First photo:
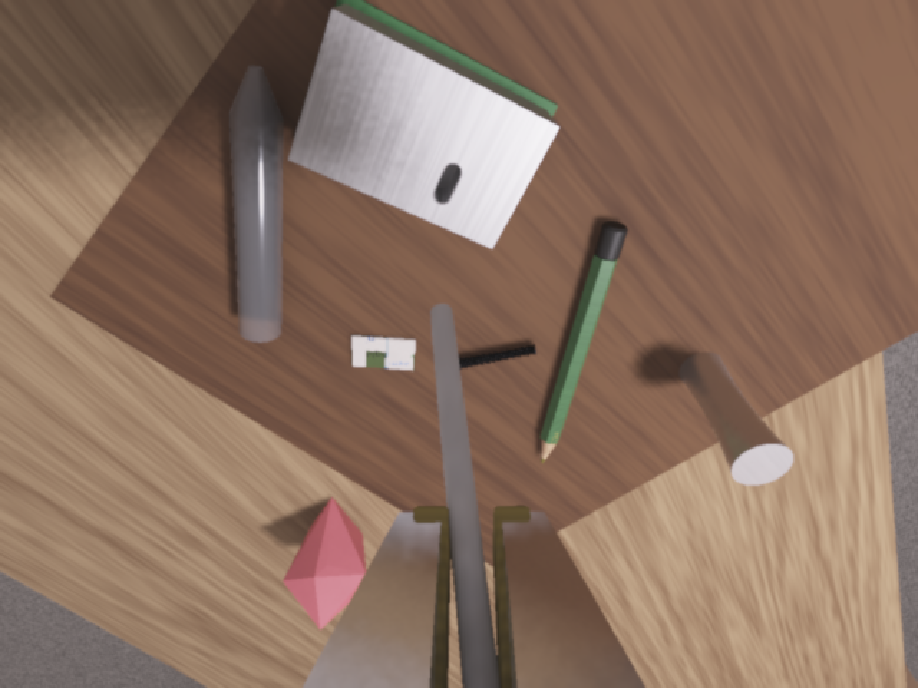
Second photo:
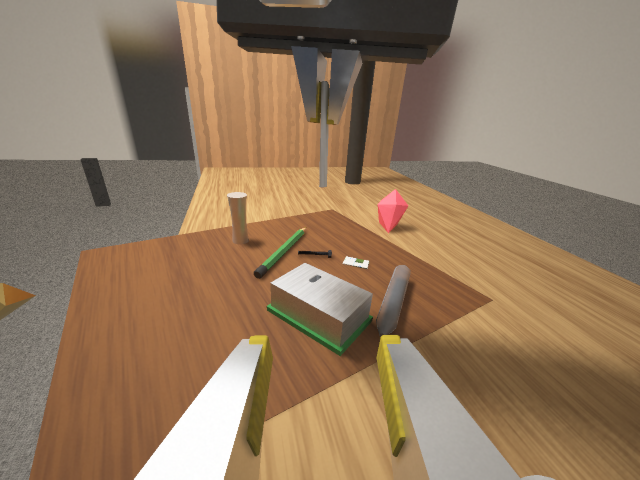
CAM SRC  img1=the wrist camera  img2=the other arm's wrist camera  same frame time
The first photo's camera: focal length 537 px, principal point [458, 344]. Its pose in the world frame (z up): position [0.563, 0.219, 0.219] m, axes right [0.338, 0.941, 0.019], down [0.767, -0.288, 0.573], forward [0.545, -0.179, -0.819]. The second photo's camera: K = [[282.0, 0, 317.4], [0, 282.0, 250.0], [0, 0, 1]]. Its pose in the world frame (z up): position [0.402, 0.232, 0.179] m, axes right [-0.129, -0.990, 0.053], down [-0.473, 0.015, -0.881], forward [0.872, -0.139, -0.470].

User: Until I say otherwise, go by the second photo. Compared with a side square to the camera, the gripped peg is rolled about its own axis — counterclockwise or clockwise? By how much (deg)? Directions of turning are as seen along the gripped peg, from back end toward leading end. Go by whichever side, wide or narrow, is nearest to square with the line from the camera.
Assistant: Unclear from this view: probably between 27.0° clockwise and 1.0° counterclockwise. A closer look or another angle would help.
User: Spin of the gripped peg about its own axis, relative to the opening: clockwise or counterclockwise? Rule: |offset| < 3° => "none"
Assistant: Counterclockwise
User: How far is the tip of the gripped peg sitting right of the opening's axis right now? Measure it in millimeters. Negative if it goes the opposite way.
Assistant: +2
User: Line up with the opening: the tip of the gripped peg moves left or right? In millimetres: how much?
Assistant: Left, 2 mm
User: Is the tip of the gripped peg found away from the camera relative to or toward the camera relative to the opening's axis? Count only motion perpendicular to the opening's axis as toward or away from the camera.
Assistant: Away
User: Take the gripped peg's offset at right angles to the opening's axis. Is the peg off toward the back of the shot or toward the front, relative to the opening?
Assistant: Toward the back
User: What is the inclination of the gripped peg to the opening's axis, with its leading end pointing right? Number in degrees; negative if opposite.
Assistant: +2.1
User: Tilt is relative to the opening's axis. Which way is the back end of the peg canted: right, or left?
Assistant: It's canted left.
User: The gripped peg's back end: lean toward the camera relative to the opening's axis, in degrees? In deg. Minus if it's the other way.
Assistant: -12.7
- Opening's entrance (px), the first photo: [447, 184]
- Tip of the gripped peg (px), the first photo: [442, 325]
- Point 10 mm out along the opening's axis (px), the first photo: [447, 194]
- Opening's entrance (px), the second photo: [315, 278]
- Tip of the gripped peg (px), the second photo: [323, 186]
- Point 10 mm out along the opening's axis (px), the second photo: [315, 269]
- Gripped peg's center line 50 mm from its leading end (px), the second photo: [324, 119]
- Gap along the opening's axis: 86 mm
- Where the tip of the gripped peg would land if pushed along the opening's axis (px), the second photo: [317, 276]
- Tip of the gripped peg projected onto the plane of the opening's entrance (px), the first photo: [443, 192]
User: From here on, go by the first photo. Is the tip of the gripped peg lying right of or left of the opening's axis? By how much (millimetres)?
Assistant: Left, 1 mm
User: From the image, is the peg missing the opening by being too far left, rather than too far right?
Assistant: Yes
